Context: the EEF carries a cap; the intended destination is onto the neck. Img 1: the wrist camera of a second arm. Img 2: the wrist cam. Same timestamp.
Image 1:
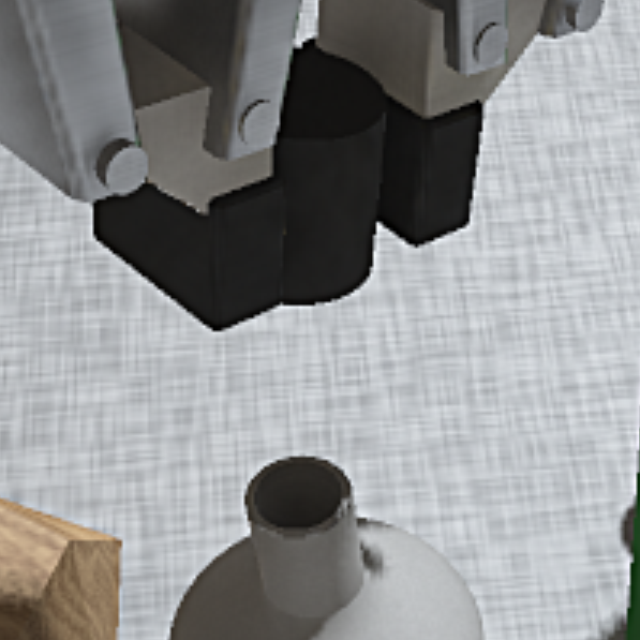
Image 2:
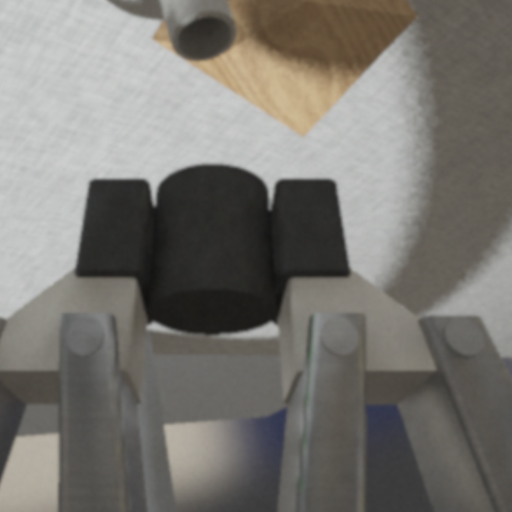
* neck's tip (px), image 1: [298, 495]

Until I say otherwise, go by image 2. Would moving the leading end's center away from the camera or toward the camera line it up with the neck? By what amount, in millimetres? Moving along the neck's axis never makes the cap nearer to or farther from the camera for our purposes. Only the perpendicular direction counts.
toward, 1 mm
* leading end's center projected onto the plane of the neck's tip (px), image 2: [175, 51]
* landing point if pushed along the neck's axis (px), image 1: [321, 459]
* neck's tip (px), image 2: [204, 38]
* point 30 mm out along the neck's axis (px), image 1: [266, 322]

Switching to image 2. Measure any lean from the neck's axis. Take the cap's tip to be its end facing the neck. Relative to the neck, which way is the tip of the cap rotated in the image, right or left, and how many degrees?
Right, 12 degrees
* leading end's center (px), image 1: [288, 257]
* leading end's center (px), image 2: [212, 193]
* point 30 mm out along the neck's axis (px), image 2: [241, 158]
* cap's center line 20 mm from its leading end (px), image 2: [212, 313]
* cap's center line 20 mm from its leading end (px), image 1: [296, 92]
